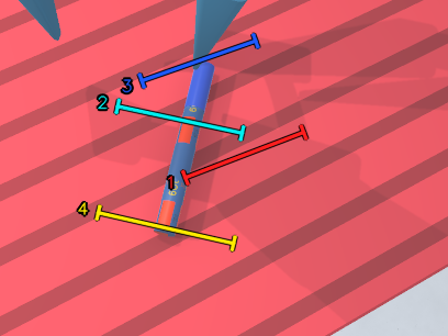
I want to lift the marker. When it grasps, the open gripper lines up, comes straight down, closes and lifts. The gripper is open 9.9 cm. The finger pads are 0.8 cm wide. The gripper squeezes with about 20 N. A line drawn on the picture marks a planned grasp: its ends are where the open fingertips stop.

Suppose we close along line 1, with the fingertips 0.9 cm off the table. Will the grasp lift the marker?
No.
